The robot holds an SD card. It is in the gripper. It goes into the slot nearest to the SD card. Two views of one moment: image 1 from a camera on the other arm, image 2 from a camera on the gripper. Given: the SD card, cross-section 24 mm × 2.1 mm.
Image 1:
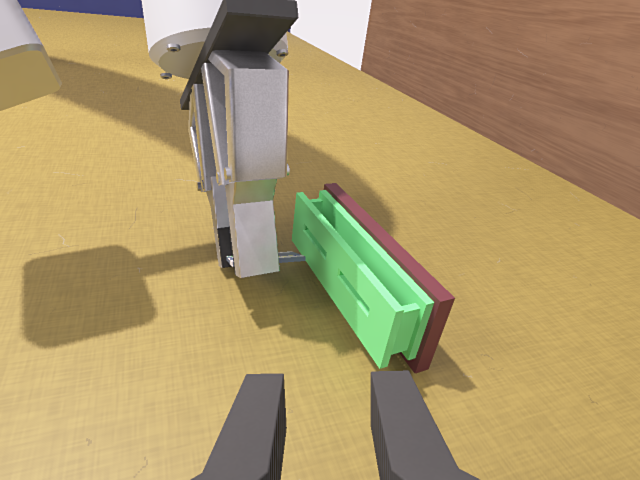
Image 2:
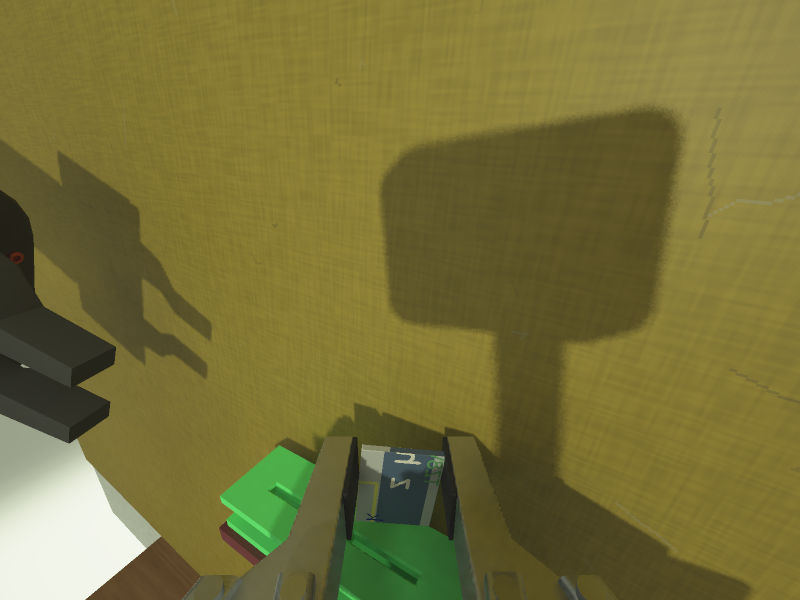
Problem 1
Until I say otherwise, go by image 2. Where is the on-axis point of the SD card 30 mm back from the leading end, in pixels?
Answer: (403, 455)
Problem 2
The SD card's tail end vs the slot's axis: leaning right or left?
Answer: right
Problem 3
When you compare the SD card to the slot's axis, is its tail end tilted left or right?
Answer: right
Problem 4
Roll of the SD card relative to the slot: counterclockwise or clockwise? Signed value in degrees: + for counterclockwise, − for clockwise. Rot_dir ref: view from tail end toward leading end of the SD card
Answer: 29.4
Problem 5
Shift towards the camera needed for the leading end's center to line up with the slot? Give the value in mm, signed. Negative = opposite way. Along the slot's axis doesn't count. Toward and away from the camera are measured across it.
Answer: 5.9
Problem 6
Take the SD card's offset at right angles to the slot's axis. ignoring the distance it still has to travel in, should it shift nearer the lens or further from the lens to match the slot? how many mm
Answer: nearer the lens, 5.9 mm
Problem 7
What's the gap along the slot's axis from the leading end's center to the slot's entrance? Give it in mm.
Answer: 7.5 mm
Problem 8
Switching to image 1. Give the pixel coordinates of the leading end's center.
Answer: (298, 255)
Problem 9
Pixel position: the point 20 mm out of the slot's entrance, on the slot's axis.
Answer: (273, 246)
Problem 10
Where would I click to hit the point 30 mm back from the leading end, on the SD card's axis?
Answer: (233, 260)
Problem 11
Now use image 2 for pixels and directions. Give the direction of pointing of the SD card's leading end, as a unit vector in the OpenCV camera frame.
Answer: [-0.11, 0.90, 0.41]
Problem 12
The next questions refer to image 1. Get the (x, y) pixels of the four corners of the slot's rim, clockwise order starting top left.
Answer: (304, 225), (325, 253), (325, 258), (303, 230)
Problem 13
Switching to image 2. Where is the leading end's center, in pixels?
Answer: (392, 520)
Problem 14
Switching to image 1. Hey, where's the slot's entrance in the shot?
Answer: (314, 241)
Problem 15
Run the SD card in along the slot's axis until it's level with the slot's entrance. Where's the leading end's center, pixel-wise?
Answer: (313, 253)
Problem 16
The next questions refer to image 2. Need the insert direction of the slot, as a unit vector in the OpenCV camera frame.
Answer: [0.00, 0.93, 0.36]
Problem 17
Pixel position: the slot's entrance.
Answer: (382, 556)
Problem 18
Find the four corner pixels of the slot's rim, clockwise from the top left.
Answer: (353, 532), (419, 573), (415, 583), (348, 540)
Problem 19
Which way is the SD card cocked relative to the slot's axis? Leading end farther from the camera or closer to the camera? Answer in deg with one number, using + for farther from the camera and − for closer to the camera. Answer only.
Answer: 4.0
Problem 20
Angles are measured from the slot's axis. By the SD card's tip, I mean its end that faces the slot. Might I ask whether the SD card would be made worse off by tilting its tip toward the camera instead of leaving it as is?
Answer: No
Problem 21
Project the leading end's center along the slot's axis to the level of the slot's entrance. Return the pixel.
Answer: (392, 536)
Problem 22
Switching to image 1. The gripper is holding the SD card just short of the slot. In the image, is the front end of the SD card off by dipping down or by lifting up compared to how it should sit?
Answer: down
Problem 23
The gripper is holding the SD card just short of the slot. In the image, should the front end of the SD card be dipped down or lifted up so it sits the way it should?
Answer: up
